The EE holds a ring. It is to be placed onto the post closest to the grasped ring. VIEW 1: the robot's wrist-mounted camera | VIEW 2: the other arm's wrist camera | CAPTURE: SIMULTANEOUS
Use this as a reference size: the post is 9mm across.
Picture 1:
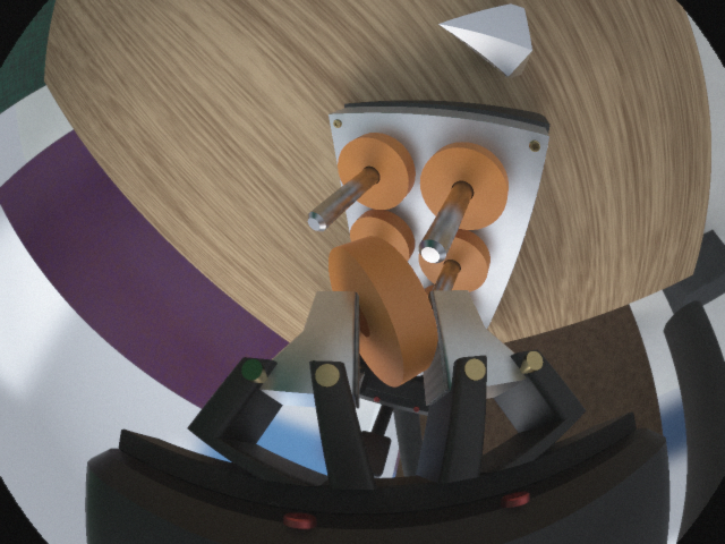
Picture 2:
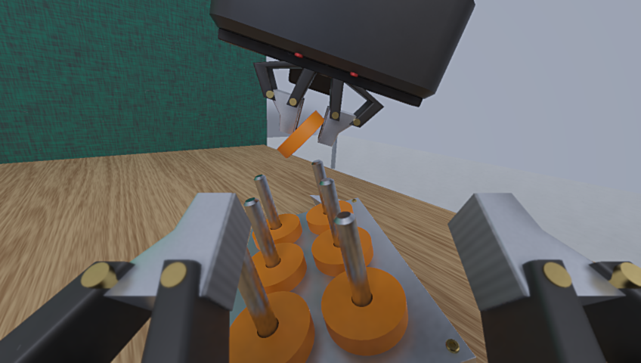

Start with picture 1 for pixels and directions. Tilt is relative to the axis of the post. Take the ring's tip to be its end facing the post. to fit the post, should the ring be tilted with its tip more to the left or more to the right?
left
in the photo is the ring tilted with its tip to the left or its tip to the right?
right
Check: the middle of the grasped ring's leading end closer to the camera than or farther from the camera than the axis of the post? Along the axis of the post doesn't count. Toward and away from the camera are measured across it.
Farther
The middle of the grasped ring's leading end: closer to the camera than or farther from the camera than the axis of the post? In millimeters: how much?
Farther, 5.6 mm
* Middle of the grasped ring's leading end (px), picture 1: (390, 305)
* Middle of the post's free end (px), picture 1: (430, 255)
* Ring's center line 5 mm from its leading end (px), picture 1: (375, 312)
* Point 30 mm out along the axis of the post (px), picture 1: (385, 334)
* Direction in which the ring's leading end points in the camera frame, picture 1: [0.87, -0.34, 0.35]
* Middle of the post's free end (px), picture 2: (316, 160)
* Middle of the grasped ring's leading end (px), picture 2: (305, 139)
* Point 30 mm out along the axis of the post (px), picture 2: (307, 122)
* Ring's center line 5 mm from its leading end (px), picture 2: (300, 134)
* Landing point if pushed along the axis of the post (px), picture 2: (311, 163)
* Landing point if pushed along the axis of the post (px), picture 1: (416, 261)
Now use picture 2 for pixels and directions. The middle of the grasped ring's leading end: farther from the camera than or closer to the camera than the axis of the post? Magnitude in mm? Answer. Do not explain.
Closer, 4.6 mm
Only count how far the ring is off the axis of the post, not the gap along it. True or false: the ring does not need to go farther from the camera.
False
